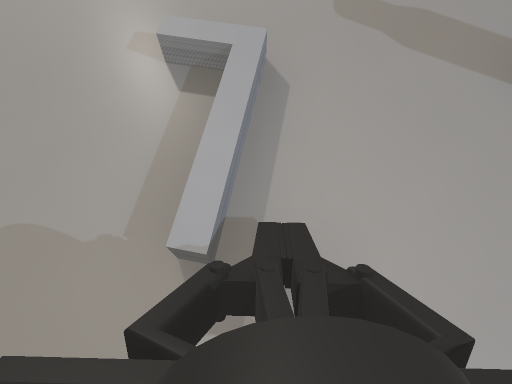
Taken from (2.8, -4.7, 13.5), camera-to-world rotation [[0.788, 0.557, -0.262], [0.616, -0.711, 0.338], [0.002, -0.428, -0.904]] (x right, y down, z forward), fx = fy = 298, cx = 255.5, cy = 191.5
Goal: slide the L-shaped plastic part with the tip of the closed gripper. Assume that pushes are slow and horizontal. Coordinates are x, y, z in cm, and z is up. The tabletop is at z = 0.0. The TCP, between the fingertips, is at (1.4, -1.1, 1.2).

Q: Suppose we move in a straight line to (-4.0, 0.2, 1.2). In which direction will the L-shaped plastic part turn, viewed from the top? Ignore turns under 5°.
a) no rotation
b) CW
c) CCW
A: b

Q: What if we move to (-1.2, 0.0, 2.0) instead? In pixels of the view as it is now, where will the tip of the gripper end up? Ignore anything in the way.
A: (248, 176)

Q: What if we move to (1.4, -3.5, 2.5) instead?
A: (243, 278)
